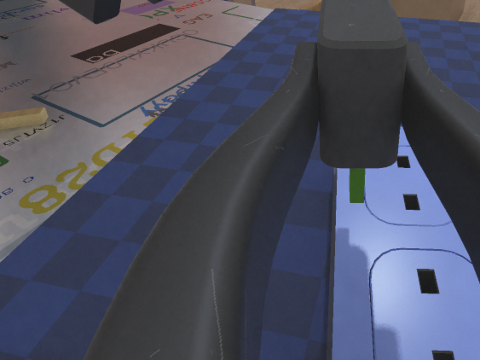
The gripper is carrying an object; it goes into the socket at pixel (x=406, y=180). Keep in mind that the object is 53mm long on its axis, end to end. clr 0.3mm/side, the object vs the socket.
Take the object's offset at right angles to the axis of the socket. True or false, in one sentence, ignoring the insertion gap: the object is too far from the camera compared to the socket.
False, it is not too far from the camera.
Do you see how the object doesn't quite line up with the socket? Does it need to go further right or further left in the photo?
It needs to go further right.
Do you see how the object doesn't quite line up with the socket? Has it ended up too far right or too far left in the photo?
It's ended up too far left.
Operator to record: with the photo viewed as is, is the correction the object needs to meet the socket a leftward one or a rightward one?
Rightward
